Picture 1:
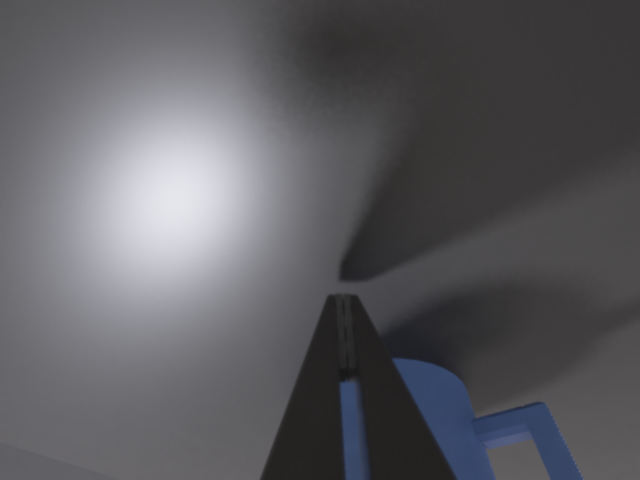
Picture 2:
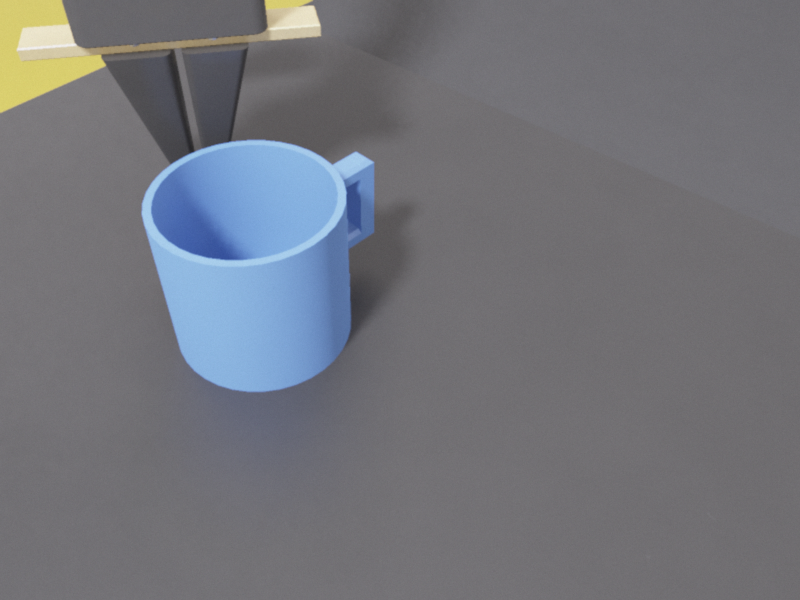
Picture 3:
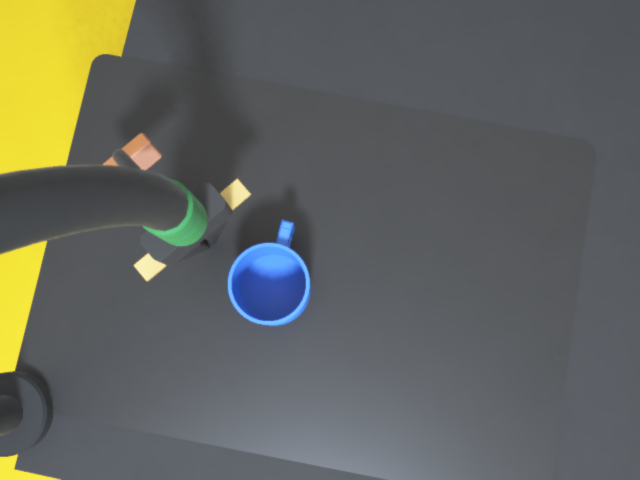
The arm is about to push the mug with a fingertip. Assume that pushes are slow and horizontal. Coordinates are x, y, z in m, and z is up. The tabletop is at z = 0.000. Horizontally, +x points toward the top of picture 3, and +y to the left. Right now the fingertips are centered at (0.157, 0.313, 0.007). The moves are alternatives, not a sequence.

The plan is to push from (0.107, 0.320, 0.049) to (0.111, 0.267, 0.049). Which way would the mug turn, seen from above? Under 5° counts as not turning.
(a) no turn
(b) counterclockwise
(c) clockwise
a

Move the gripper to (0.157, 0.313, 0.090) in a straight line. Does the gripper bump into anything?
No

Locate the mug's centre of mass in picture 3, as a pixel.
(273, 281)

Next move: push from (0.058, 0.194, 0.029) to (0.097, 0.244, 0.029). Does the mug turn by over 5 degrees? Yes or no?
Yes

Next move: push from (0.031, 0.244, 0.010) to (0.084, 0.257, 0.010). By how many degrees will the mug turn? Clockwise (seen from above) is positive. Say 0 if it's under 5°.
14

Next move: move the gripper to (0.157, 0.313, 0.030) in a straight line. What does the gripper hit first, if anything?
Nothing

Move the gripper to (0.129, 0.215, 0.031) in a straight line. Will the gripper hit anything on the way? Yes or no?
Yes

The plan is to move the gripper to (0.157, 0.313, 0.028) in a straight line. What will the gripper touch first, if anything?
Nothing

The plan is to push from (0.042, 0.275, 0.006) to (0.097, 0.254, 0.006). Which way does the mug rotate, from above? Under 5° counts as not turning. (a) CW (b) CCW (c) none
a

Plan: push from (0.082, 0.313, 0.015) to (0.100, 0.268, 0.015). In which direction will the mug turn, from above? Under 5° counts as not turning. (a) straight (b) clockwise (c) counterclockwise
a
